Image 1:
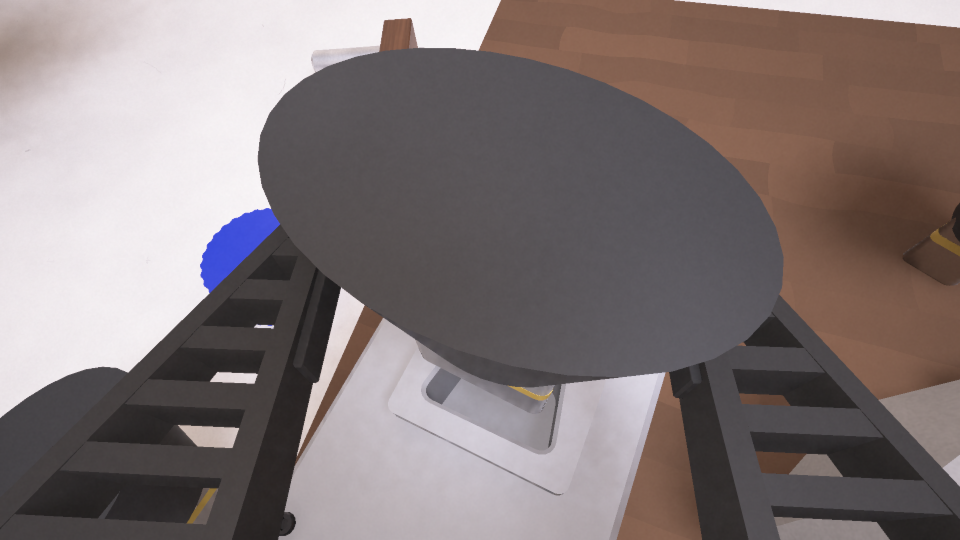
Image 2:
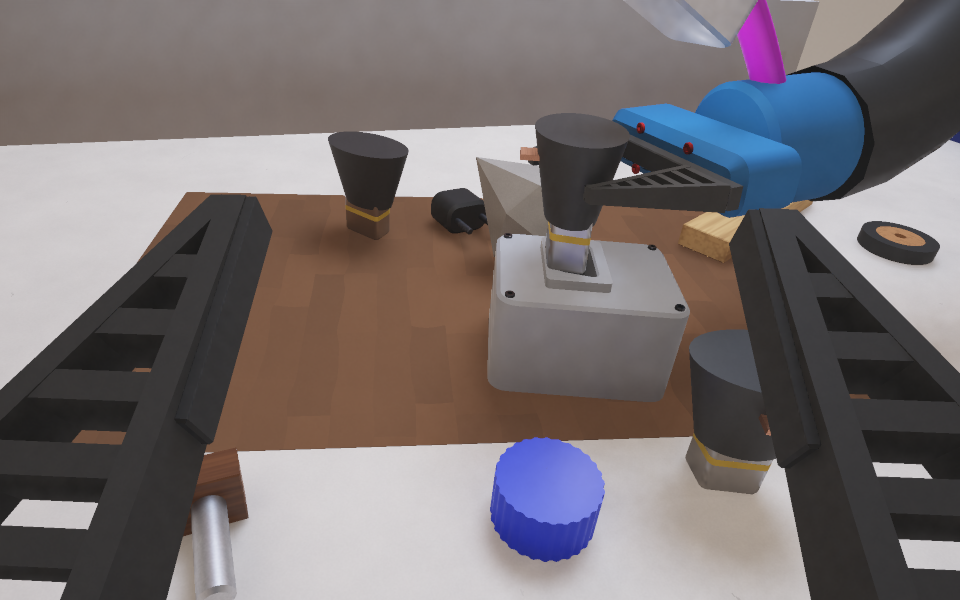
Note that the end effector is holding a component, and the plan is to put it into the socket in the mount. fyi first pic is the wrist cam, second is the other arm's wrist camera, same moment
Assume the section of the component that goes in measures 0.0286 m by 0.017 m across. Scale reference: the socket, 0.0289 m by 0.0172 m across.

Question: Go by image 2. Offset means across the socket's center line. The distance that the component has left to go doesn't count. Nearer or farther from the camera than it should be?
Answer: nearer

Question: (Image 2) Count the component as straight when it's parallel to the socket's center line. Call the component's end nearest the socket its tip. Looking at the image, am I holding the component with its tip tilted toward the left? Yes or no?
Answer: No

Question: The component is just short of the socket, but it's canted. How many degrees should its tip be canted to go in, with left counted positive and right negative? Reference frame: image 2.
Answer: +2°

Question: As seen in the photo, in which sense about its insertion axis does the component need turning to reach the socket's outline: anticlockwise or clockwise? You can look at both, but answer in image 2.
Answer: anticlockwise

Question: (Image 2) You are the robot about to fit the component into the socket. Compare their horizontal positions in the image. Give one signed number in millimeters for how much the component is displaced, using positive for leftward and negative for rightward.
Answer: +5.0 mm

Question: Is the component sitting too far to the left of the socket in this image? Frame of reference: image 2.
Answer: Yes

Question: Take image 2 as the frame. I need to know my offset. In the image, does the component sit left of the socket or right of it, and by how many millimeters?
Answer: Left of it, 5.0 mm

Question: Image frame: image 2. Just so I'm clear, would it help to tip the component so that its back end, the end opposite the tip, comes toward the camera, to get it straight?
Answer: Yes
